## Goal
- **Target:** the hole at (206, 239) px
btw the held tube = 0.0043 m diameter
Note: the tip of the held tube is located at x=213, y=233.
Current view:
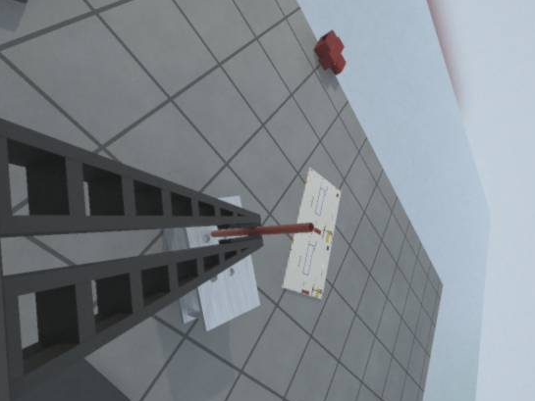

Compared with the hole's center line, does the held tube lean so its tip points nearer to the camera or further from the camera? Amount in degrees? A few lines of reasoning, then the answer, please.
Tip at x=213, y=233
50 mm back along its center line: x=265, y=230
If it were straight, that would be at x=265, y=229
The difference has a component of 0.1 px nearer to the camera
At about 1.57 px/mm, that's 0.1 / 1.57 = 0.1 mm
Its tail end leans asin(0.1 / 50) = 0° that way
Answer: 0°
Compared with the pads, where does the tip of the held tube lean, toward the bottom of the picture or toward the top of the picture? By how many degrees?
1° up
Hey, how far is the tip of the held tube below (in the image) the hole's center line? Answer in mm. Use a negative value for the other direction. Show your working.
Tip at x=213, y=233, hole at x=206, y=239
Gap along the axis ≈ 3.3 mm
Pushed straight in, it lands at x=211, y=234
Its miss has a component of 4.3 px toward the top of the picture
Scale that way ≈ 1.62 px/mm
Offset = 4.3 / 1.62 = 2.7 mm
Answer: -2.7
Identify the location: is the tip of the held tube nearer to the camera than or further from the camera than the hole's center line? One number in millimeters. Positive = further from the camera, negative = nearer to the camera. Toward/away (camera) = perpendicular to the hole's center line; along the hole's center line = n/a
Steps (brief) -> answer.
Tip at x=213, y=233, hole at x=206, y=239
Gap along the axis ≈ 3.3 mm
Pushed straight in, it lands at x=211, y=234
Its miss has a component of 5.4 px further from the camera
Scale that way ≈ 1.52 px/mm
Offset = 5.4 / 1.52 = 3.6 mm
Answer: 3.6
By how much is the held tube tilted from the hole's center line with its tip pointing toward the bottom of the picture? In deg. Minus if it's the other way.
-1
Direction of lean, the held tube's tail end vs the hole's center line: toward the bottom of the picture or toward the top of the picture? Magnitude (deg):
1° down
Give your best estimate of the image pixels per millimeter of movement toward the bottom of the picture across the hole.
1.6
